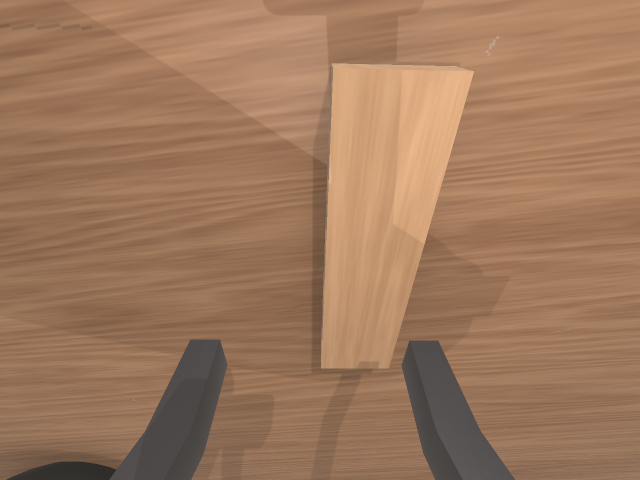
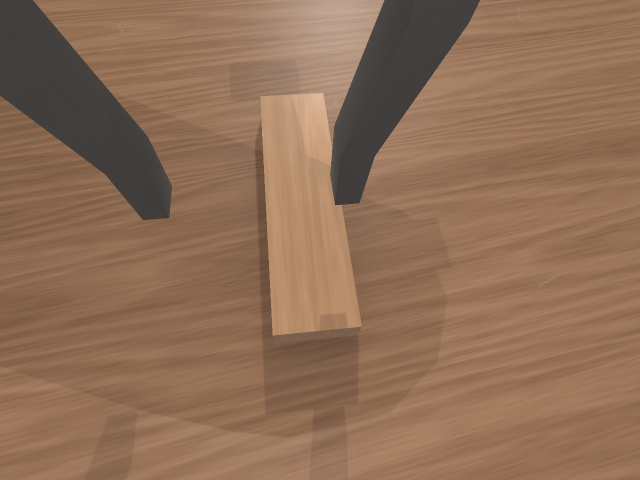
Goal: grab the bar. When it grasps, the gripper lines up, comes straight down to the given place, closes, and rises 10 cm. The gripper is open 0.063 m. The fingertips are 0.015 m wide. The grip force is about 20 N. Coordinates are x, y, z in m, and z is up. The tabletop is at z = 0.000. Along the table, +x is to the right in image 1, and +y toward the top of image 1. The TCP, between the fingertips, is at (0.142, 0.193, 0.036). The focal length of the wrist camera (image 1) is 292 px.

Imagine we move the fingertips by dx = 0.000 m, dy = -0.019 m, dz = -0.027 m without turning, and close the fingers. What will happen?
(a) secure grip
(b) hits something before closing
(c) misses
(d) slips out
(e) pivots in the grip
b
